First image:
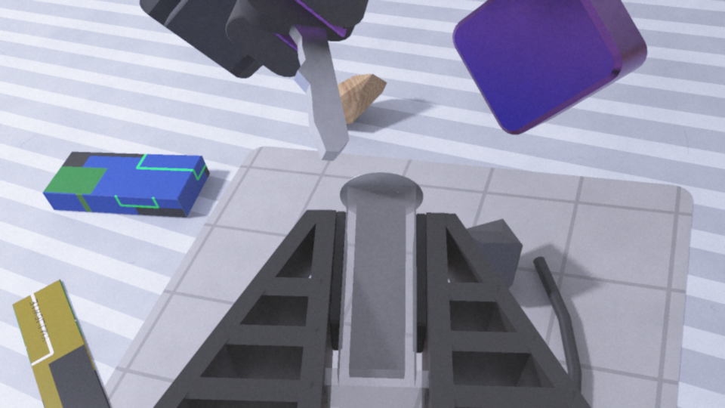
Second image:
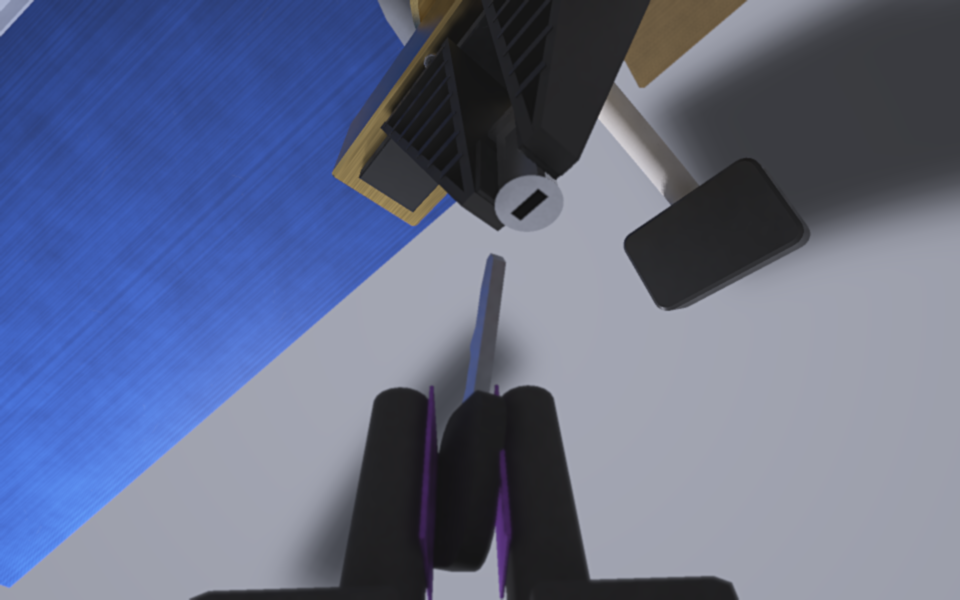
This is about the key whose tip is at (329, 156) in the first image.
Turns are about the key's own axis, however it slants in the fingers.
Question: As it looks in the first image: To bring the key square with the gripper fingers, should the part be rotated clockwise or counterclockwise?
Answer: clockwise

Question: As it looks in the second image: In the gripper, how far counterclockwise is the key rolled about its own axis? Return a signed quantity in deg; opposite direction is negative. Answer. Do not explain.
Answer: -17

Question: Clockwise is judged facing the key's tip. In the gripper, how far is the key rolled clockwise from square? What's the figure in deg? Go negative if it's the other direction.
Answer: -17
